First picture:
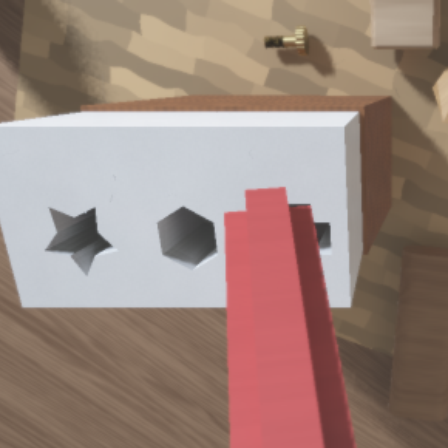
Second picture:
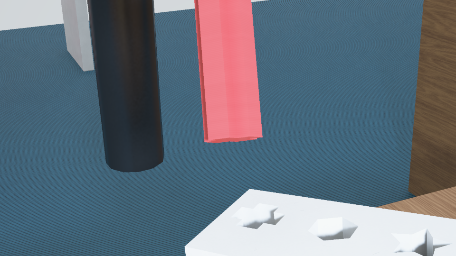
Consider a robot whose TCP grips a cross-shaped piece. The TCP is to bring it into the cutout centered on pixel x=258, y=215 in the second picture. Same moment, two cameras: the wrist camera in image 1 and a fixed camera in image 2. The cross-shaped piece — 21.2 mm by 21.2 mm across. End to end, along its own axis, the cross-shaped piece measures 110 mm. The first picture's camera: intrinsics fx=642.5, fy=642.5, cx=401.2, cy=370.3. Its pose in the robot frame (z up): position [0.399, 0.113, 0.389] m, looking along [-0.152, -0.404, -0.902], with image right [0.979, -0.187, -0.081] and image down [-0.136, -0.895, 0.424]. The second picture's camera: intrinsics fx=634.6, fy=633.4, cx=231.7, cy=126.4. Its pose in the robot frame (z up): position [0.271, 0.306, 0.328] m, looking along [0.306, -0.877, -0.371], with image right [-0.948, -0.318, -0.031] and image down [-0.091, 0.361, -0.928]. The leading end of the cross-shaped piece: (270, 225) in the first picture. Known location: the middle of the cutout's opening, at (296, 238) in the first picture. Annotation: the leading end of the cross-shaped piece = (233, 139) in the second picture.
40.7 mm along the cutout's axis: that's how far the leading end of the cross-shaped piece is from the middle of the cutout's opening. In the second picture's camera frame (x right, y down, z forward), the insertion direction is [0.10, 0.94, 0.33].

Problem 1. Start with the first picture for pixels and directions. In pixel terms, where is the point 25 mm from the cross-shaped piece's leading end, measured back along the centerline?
(277, 289)

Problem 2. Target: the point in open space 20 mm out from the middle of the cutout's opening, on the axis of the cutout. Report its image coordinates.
(286, 255)

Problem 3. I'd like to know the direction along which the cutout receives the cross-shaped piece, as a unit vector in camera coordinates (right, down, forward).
[0.00, -0.43, 0.91]

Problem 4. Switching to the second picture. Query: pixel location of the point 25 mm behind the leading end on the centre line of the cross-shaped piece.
(228, 78)

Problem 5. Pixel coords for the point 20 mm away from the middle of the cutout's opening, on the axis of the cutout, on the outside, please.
(253, 173)

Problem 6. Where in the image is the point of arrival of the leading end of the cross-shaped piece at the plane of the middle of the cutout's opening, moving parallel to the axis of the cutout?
(243, 229)

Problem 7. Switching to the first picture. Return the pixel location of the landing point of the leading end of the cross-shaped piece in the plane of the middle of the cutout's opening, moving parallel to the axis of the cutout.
(294, 196)

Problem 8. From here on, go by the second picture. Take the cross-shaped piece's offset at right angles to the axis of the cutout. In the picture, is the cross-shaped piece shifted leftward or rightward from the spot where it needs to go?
It's shifted leftward.

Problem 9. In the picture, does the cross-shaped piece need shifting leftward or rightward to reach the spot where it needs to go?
It needs shifting rightward.

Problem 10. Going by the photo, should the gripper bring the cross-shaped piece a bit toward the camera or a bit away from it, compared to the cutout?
A bit away from the camera, 11.2 mm.

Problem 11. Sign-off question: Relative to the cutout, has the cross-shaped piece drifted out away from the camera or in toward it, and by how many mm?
In toward the camera, 11.2 mm

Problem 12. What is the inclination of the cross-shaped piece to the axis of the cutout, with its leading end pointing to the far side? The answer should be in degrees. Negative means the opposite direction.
-25

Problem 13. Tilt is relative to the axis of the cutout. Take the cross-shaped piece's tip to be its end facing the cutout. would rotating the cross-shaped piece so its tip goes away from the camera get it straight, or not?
yes
